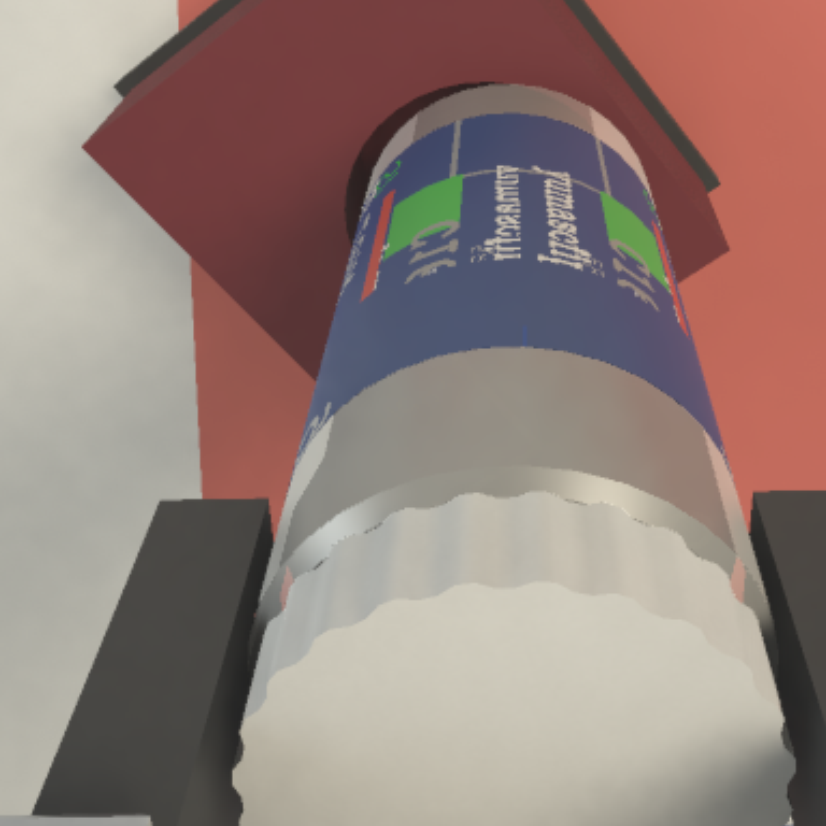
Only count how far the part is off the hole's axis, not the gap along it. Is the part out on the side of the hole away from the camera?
No

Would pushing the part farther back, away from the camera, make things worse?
No

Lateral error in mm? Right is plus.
4.7 mm

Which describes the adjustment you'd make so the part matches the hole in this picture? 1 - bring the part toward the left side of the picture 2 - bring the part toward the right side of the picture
1

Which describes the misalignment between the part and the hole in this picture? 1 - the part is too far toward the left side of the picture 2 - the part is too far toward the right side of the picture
2
